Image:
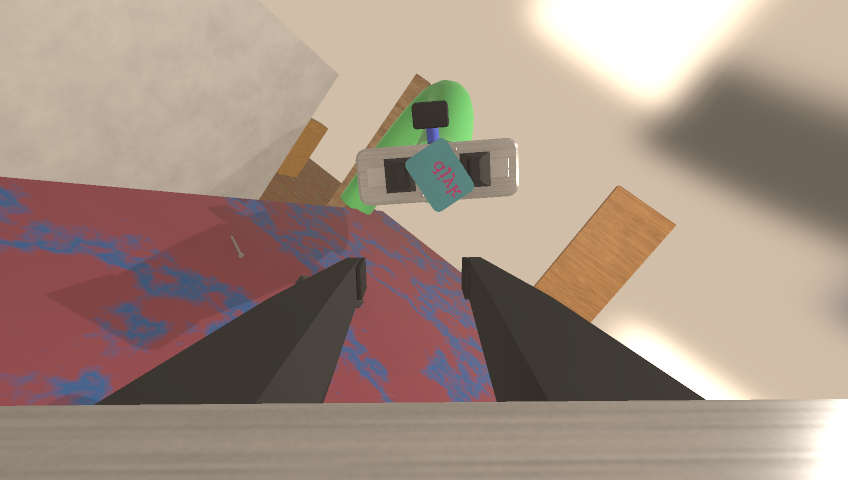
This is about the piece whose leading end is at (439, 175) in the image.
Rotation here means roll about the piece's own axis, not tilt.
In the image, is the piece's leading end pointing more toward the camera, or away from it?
Toward

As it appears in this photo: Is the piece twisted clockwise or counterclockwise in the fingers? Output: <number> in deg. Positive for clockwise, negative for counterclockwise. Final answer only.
-29.7

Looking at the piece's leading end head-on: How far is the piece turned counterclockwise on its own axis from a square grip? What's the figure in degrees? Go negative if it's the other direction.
+29.7
